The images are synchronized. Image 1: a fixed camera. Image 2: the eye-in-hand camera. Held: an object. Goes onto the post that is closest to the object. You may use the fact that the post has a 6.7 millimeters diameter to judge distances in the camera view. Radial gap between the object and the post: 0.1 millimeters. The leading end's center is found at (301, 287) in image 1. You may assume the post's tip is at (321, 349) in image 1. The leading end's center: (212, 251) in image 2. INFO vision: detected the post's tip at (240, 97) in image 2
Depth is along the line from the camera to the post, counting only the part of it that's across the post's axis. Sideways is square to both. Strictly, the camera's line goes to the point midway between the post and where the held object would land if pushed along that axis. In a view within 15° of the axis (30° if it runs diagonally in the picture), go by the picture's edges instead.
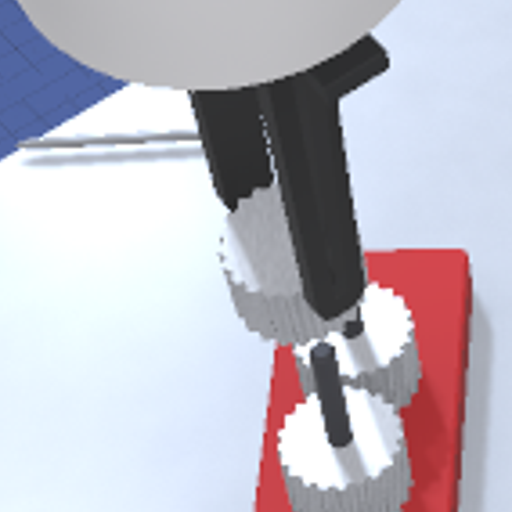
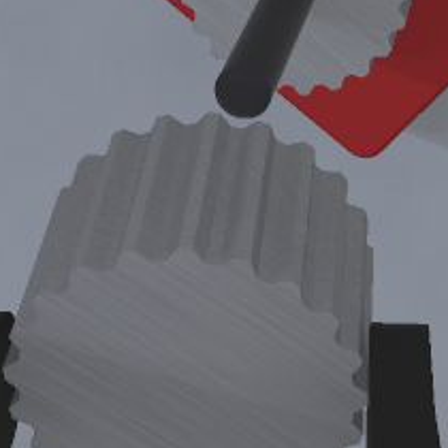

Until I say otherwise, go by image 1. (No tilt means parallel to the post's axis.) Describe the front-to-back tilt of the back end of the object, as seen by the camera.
Leaning toward the camera

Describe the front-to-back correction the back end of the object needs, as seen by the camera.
Leaning away from the camera

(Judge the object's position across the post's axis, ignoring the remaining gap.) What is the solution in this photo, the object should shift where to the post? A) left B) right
B

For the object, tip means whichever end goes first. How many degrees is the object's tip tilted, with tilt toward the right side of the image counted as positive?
2°

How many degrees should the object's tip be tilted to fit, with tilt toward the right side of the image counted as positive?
-2°

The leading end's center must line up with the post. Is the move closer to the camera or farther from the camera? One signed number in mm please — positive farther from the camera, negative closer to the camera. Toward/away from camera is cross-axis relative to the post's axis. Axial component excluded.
4.0

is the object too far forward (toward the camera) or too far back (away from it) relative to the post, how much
too far forward, 4.0 mm

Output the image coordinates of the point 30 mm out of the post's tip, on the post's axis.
(304, 270)

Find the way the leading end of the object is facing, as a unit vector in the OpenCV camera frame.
[0.06, 0.59, 0.80]

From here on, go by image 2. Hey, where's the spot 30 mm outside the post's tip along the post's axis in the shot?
(178, 227)

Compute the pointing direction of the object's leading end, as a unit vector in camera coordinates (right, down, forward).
[0.06, -0.59, 0.80]

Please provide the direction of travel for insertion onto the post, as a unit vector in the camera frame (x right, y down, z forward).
[0.17, -0.52, 0.84]

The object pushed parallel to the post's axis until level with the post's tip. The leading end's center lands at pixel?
(266, 124)

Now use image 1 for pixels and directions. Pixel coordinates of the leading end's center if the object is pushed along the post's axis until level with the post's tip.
(317, 363)
